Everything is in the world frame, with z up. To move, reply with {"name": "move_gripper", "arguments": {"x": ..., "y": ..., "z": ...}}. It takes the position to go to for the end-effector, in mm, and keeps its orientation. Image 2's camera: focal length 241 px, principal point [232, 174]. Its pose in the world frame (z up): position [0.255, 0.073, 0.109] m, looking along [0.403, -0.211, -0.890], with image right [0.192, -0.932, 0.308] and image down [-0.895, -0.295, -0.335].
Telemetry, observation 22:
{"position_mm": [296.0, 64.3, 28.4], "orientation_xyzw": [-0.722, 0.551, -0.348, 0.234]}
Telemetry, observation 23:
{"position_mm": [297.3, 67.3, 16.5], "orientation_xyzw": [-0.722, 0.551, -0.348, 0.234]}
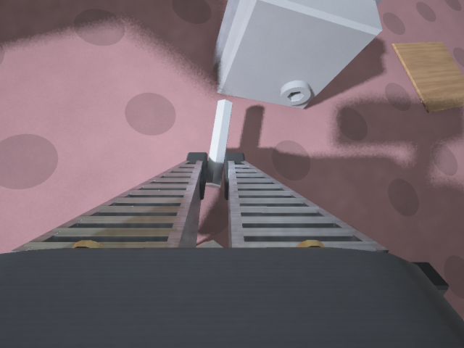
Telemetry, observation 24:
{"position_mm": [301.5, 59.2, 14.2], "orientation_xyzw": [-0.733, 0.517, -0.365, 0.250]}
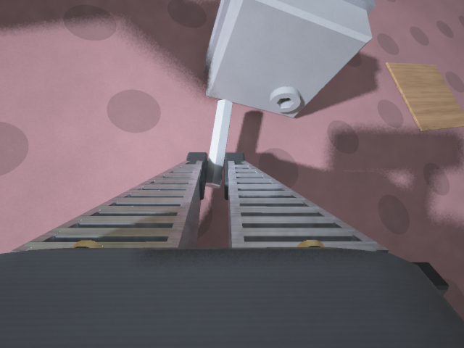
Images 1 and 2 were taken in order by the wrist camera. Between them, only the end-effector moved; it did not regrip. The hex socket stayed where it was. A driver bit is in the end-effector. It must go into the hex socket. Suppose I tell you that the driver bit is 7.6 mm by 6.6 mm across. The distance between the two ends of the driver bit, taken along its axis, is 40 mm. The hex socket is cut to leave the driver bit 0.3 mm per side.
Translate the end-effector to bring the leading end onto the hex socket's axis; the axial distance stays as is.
{"name": "move_gripper", "arguments": {"x": 306.2, "y": 27.5, "z": 13.0}}
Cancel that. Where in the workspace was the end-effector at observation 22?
[296.0, 64.3, 28.4]
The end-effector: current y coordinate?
59.2 mm
